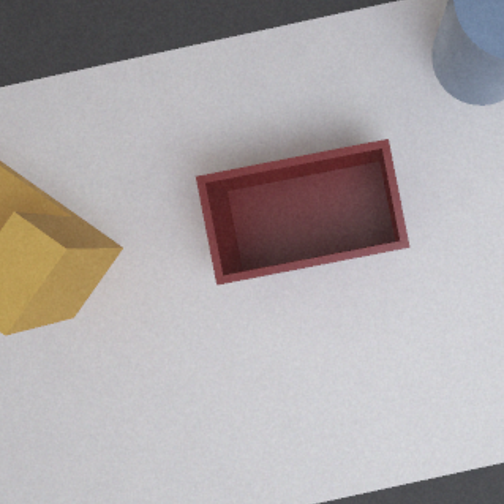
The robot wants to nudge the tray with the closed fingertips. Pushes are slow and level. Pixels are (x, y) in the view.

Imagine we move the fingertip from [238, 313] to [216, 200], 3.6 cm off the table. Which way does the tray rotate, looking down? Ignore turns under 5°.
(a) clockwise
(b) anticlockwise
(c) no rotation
a

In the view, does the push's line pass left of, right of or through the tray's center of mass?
Left of it
